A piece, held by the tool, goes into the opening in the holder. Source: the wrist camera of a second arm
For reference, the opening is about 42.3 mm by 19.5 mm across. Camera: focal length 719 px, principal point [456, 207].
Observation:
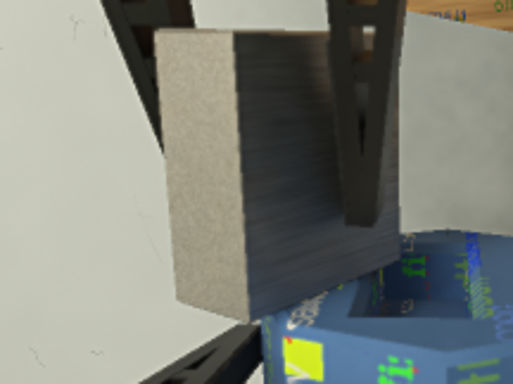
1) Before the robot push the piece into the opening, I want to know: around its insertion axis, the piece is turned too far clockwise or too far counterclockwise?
Too far clockwise
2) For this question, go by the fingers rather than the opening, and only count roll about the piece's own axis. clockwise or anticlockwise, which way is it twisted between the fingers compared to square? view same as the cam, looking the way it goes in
clockwise
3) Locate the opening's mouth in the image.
[421, 274]
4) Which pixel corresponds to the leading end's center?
[298, 281]
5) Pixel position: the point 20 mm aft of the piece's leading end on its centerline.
[293, 179]
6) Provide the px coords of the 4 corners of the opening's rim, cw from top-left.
[382, 244], [467, 245], [473, 314], [360, 313]
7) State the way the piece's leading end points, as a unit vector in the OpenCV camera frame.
[-0.01, 0.97, 0.23]
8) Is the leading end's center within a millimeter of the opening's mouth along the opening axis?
yes
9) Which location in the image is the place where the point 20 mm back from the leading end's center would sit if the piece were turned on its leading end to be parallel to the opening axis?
[293, 179]
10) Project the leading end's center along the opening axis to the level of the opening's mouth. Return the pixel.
[298, 283]
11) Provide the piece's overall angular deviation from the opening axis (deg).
0
